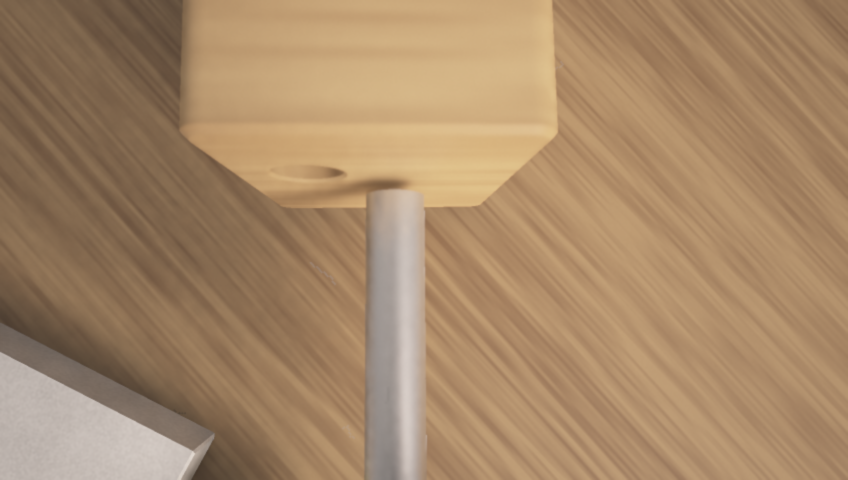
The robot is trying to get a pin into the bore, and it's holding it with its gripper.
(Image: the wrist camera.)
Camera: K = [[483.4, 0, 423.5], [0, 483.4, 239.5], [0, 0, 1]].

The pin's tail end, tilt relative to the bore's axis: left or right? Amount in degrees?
1 deg left

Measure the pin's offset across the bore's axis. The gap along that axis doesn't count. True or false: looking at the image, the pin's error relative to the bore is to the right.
True

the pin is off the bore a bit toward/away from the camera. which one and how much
away, 4 mm
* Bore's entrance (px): (307, 174)
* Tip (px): (395, 196)
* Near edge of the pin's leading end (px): (397, 189)
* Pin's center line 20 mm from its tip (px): (395, 312)
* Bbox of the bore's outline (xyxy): [270, 165, 344, 181]
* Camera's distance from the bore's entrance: 8.0 cm
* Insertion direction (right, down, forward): [-0.02, -1.00, 0.09]
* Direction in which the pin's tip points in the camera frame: [-0.01, -0.99, 0.12]
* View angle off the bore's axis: 77 deg
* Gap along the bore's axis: 3 mm
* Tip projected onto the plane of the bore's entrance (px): (394, 181)
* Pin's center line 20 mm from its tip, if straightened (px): (396, 312)
